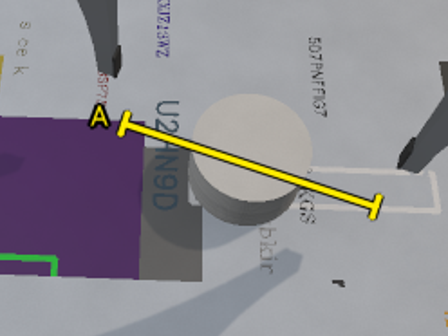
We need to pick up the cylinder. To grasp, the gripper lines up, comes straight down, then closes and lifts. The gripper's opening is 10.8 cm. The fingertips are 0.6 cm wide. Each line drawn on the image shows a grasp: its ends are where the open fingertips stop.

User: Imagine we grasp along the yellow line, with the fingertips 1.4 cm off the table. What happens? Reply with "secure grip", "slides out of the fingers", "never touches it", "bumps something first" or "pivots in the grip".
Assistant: secure grip
